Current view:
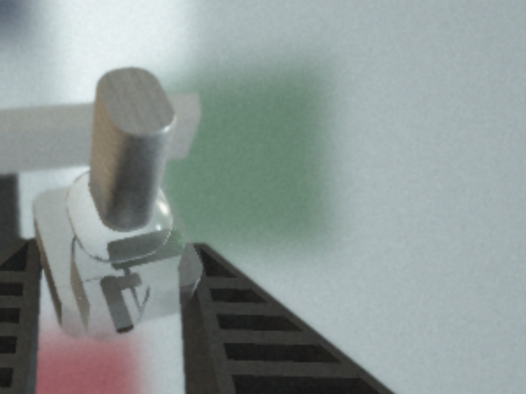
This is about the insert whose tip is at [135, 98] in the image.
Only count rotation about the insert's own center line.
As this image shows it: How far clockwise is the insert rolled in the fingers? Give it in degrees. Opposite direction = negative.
-17
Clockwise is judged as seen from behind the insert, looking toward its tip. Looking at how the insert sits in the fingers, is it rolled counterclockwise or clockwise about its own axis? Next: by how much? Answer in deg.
clockwise, 17°
